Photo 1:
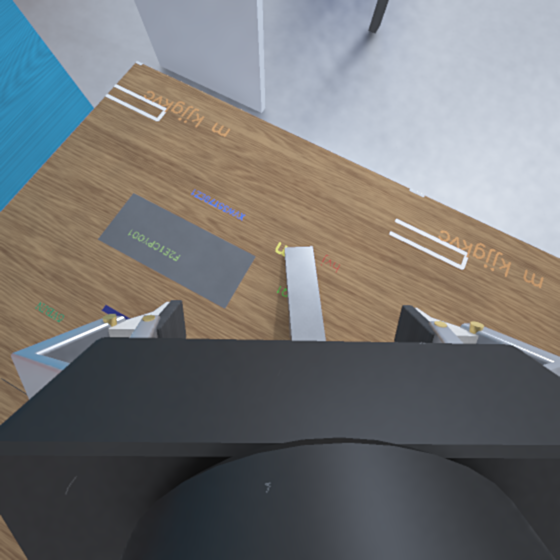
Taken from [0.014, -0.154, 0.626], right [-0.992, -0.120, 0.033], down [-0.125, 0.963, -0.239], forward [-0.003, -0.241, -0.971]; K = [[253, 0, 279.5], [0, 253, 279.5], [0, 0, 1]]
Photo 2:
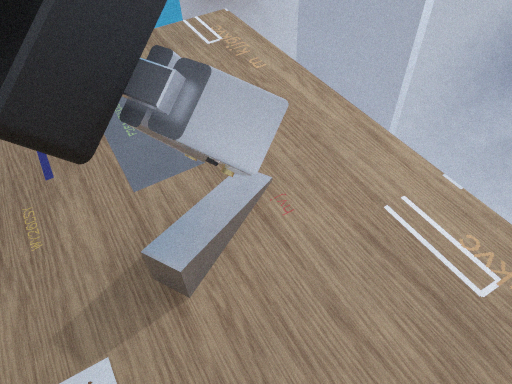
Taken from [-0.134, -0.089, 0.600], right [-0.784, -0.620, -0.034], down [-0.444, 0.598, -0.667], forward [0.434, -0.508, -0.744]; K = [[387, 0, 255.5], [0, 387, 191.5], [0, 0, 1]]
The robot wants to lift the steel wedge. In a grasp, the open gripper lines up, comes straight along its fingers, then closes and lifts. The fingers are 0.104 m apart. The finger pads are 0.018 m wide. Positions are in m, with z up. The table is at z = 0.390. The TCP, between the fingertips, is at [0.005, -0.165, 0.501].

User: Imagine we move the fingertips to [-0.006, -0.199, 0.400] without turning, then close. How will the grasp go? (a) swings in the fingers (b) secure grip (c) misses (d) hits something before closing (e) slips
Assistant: b
